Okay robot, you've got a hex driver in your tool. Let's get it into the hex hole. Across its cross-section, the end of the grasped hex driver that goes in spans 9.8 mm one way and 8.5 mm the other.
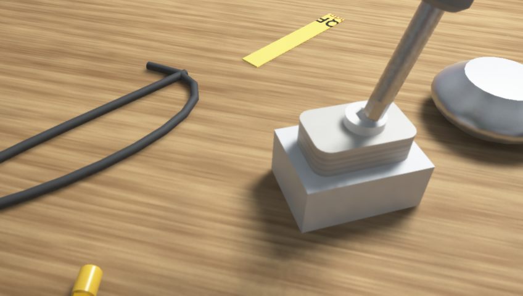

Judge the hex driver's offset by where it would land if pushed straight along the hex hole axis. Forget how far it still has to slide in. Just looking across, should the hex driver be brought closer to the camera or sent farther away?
farther away
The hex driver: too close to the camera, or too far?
Too close
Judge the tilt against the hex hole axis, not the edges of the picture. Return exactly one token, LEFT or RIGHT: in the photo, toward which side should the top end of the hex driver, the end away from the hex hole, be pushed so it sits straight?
LEFT
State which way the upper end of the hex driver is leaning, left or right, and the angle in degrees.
Right, 13 degrees
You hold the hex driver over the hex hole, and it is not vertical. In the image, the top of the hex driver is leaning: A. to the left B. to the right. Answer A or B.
B
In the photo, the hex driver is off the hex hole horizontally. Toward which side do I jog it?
The left side
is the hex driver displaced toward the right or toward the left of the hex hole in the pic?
toward the right
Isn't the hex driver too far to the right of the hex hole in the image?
Yes
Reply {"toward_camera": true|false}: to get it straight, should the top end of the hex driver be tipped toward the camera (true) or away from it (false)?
{"toward_camera": true}
